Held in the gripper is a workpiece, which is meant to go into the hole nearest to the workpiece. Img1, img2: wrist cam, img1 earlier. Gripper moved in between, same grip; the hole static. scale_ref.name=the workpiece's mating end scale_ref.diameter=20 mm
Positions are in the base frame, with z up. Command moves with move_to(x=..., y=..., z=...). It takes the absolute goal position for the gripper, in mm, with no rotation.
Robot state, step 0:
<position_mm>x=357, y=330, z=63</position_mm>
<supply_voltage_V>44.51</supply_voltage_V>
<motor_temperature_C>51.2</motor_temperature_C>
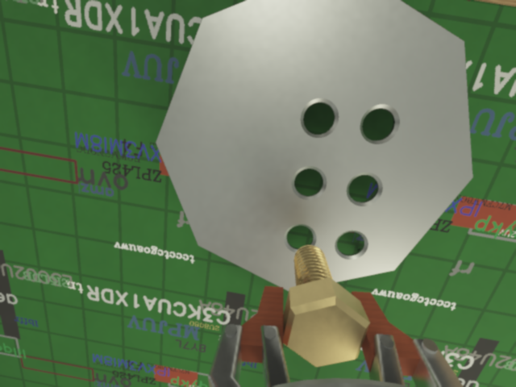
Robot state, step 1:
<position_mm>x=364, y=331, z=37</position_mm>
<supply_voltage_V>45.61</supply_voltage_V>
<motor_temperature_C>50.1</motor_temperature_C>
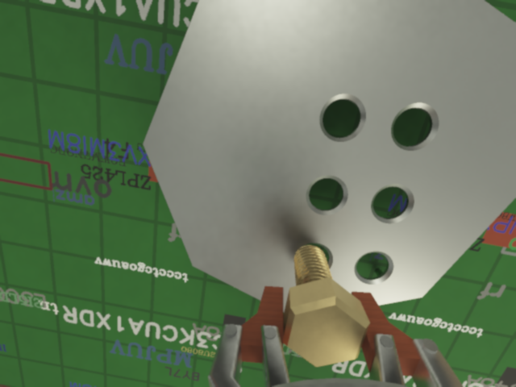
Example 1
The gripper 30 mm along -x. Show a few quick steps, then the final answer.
Now at x=364, y=331, z=37
Move by x=-30, y=0, z=0
x: 364 - 30 = 334
y: 331 + 0 = 331
z: 37 + 0 = 37
Answer: move_to(x=334, y=331, z=37)
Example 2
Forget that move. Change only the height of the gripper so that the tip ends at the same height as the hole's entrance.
move_to(x=364, y=331, z=37)
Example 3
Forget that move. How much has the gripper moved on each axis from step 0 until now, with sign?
x=7, y=1, z=-26
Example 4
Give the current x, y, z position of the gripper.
x=364, y=331, z=37
